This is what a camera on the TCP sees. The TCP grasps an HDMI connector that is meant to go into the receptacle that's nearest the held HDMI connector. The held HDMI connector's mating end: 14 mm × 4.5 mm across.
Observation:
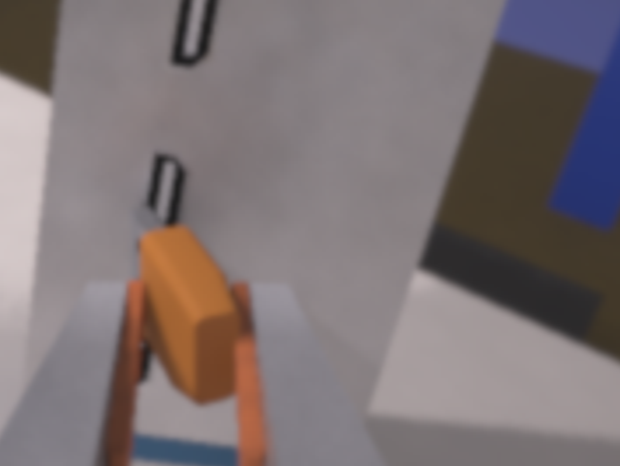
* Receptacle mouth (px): (164, 200)
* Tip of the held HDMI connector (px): (145, 249)
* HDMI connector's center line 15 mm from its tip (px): (180, 303)
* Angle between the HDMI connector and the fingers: 21°
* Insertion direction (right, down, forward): [0.00, -0.42, 0.91]
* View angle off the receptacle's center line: 28°
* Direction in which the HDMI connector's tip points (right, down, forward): [-0.36, -0.38, 0.85]
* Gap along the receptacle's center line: 2.0 mm
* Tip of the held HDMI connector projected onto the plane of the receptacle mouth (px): (146, 242)
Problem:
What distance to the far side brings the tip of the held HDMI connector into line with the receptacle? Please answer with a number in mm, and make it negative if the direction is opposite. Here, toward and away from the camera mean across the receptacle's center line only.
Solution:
-7.2
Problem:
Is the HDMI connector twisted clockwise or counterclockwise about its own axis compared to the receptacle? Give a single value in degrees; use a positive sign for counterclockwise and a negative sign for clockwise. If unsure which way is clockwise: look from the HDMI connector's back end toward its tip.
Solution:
9
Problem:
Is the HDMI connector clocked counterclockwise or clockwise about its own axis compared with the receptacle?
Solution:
Counterclockwise
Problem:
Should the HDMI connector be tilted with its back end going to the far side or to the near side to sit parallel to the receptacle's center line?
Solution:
Far side
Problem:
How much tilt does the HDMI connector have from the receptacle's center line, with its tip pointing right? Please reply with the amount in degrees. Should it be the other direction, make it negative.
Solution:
-21
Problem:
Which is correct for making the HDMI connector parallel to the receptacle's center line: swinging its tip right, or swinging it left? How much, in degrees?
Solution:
21° right
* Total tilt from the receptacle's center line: 21°
